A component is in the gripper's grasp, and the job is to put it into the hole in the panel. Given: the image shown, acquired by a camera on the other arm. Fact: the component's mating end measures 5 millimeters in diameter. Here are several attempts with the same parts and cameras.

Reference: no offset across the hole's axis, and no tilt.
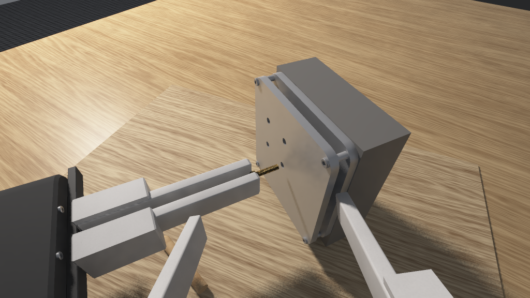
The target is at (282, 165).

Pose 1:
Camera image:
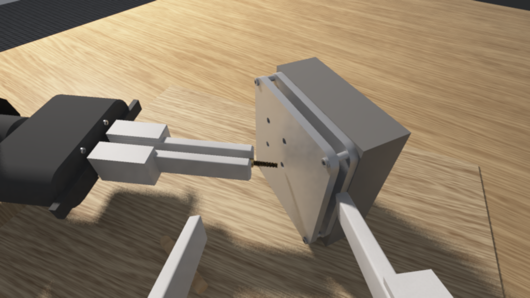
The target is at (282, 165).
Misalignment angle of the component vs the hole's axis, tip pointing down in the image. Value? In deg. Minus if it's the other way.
25.6

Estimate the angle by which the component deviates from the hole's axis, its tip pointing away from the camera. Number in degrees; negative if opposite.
-20.6

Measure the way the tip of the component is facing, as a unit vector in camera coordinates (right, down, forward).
[0.99, 0.09, -0.05]

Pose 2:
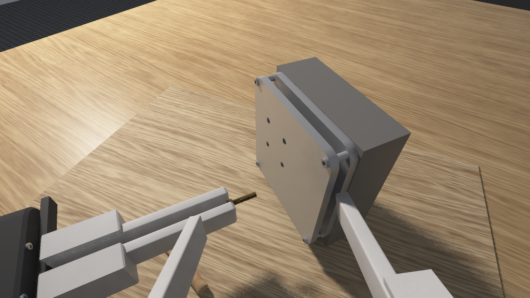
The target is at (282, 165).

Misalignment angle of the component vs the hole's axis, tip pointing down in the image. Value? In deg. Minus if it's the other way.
0.4

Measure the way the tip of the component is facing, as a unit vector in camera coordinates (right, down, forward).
[0.90, -0.30, 0.32]

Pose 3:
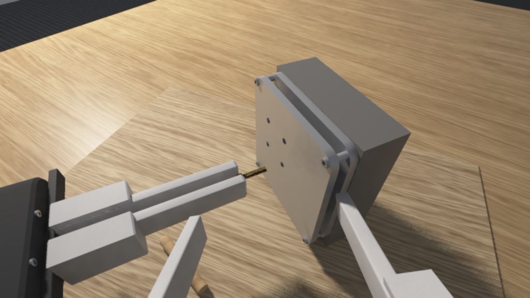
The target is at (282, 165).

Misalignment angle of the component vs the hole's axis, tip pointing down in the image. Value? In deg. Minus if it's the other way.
0.0

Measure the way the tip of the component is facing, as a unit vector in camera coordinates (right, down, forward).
[0.89, -0.31, 0.33]

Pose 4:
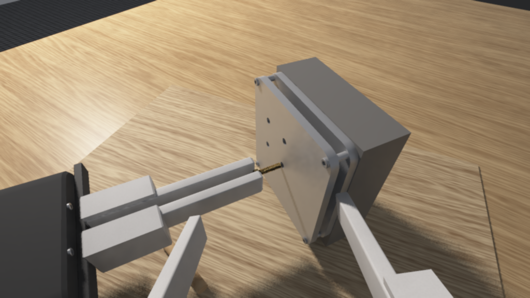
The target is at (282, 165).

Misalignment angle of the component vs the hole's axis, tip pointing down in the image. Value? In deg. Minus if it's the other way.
0.0

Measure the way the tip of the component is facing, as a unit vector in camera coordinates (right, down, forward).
[0.89, -0.31, 0.33]

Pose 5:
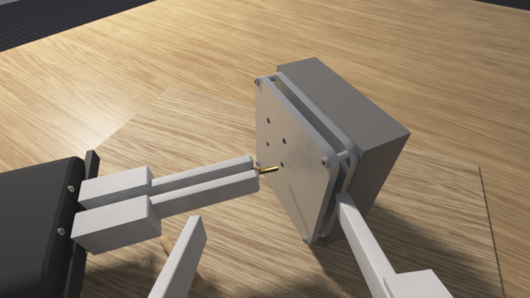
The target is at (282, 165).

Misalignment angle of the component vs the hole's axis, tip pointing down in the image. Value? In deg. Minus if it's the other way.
7.6

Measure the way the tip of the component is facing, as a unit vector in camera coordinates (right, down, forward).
[0.80, -0.11, 0.59]
